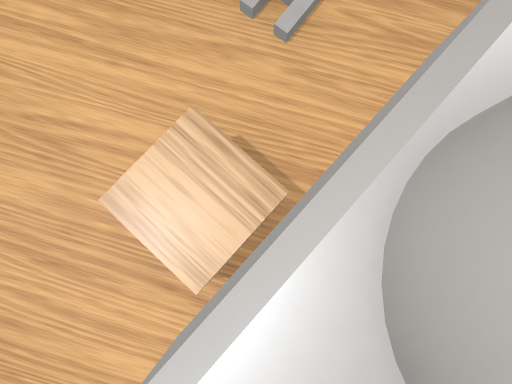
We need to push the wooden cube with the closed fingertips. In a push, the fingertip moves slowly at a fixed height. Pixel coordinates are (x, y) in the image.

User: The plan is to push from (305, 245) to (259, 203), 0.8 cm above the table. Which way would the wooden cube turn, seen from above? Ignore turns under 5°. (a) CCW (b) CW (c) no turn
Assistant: a
